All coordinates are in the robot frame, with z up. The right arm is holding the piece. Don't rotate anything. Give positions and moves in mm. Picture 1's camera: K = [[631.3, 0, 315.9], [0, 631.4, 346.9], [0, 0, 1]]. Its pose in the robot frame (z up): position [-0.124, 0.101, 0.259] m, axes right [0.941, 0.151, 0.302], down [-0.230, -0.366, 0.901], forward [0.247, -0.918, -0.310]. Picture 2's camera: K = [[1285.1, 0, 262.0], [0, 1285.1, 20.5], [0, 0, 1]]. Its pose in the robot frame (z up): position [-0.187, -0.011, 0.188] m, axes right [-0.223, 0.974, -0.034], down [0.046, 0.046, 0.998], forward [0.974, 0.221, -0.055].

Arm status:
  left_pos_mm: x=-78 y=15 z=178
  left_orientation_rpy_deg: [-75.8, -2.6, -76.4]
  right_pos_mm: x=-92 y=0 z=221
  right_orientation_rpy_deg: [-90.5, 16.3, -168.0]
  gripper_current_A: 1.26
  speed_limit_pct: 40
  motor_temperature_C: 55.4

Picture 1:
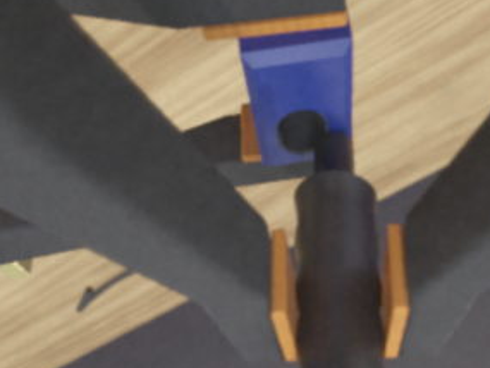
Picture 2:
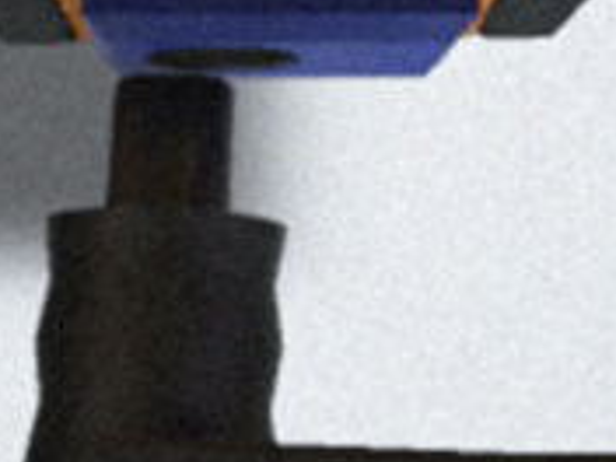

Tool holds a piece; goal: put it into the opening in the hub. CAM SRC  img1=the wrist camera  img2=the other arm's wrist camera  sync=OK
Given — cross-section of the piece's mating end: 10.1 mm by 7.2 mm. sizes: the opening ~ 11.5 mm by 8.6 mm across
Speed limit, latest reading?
40%

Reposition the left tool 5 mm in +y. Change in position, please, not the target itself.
x=0 y=5 z=0
